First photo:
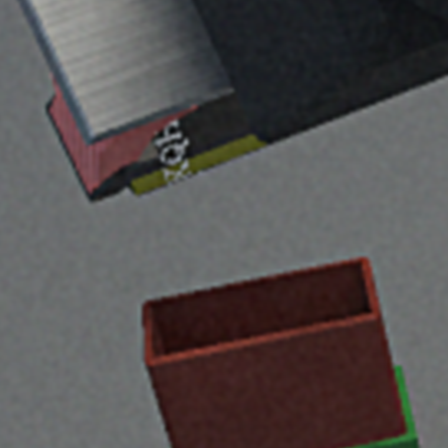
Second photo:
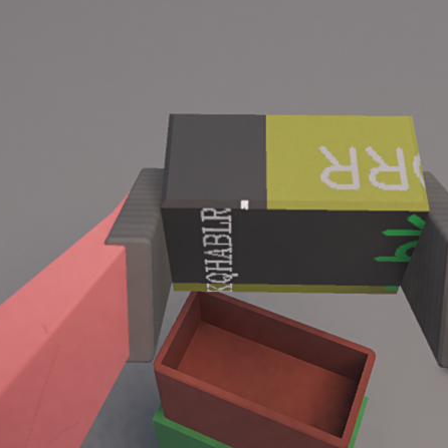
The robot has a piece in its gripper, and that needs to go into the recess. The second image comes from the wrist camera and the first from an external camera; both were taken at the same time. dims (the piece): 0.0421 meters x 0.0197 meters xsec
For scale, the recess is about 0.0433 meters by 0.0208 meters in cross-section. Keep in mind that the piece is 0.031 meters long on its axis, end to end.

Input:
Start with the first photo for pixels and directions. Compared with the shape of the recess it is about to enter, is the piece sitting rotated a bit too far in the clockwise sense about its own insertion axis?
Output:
No

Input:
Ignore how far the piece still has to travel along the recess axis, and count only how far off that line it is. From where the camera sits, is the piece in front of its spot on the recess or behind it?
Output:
behind

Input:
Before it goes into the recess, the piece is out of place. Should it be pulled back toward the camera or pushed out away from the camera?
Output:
Pulled back

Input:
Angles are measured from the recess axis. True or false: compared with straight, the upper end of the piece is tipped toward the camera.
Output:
True
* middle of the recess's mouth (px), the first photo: [259, 308]
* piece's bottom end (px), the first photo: [216, 139]
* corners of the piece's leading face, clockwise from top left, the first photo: [101, 157], [288, 86], [330, 121], [139, 196]
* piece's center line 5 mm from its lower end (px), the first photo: [211, 117]
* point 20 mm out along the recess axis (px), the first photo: [237, 223]
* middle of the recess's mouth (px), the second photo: [264, 359]
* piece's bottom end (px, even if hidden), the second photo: [283, 250]
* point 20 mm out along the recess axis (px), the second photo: [267, 317]
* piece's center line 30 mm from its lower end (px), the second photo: [292, 158]
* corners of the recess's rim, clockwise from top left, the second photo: [198, 290], [368, 354], [341, 438], [160, 363]
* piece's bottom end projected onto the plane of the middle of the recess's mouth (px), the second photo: [275, 331]
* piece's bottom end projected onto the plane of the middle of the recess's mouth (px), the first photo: [256, 289]
